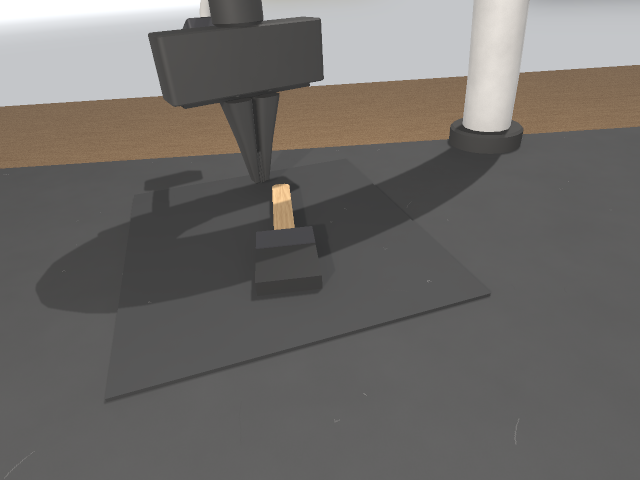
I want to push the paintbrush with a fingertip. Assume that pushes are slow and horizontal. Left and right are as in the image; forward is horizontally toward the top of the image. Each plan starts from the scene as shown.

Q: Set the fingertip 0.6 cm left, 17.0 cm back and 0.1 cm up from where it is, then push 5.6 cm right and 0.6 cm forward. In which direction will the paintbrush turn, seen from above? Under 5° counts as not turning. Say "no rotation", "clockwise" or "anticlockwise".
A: anticlockwise

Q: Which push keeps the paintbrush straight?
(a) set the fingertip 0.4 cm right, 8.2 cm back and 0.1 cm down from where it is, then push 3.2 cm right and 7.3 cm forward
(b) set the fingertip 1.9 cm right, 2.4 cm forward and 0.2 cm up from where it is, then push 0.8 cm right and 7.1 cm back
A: (b)

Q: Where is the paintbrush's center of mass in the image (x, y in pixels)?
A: (285, 237)

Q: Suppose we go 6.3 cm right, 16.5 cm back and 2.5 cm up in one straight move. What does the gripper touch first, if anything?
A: The paintbrush

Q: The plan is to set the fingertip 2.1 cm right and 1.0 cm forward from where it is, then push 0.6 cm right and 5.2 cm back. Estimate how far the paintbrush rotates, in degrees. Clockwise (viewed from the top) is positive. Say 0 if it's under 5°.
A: 0

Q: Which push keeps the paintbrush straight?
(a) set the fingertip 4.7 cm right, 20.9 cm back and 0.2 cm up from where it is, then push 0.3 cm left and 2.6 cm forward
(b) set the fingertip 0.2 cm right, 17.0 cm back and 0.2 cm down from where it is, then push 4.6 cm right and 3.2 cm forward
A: (a)

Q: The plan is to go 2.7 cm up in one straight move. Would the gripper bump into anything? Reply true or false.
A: false

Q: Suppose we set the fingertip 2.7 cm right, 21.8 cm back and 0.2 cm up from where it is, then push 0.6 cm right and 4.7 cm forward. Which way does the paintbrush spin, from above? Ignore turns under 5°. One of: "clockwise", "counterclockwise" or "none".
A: none

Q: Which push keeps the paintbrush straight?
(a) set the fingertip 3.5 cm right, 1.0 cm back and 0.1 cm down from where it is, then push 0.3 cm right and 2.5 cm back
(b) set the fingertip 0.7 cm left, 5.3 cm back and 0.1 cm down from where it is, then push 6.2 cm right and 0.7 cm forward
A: (a)
